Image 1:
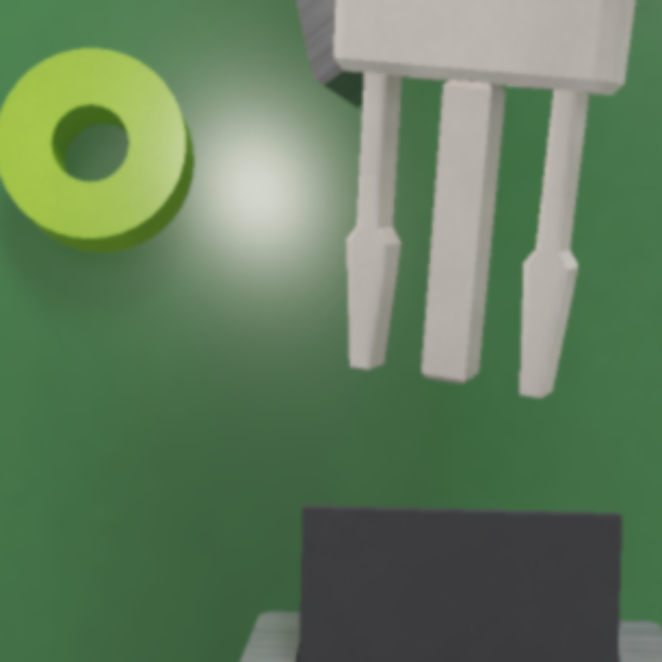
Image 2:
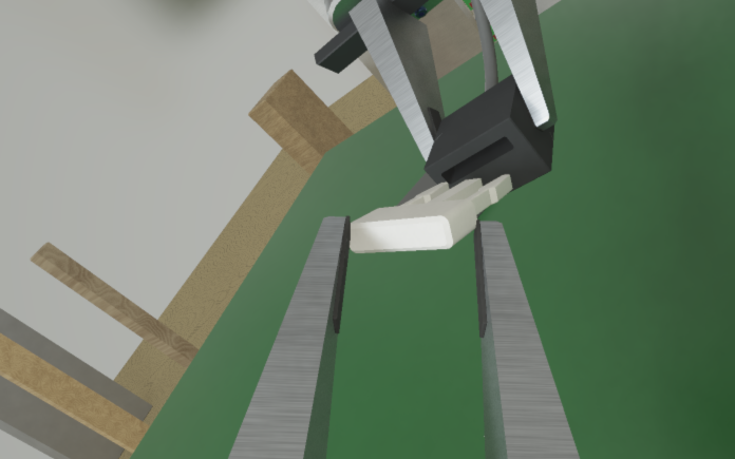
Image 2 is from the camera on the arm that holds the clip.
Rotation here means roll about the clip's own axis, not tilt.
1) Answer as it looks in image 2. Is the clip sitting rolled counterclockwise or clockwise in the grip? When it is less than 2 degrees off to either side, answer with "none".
counterclockwise
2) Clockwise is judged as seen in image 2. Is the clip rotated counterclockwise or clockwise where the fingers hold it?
counterclockwise
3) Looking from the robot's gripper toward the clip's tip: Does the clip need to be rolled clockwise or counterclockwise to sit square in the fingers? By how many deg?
17 degrees clockwise
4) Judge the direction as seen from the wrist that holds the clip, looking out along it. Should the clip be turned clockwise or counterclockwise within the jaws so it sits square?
clockwise
